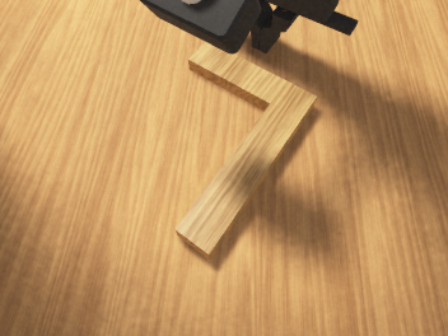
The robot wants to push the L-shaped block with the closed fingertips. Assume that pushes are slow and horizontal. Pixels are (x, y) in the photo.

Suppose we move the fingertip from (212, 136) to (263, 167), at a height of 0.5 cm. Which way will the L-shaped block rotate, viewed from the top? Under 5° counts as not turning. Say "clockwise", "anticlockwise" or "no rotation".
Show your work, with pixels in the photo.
In the photo, it goes mostly right.
The center of mass is at (246, 126).
The push's line passes below the center of mass.
Pushing right, below the center of mass, turns it counterclockwise.
Answer: anticlockwise
